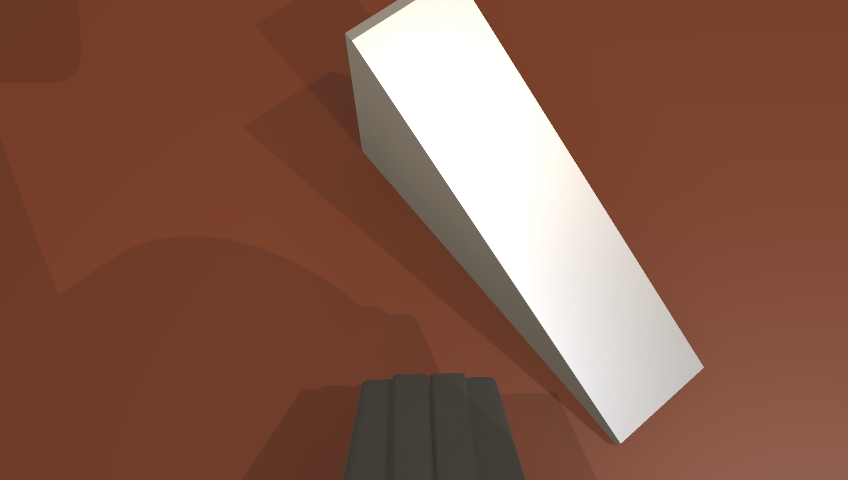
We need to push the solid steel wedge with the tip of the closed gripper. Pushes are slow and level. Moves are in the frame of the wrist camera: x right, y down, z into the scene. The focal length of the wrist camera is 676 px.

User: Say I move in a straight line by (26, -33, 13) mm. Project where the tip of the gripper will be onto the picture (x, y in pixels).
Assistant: (558, 239)

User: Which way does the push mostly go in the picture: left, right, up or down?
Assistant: up

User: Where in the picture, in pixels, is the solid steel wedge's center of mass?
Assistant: (491, 186)

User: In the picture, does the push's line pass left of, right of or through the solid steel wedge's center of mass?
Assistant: Right of it

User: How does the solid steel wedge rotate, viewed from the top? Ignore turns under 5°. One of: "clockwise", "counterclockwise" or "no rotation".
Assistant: counterclockwise
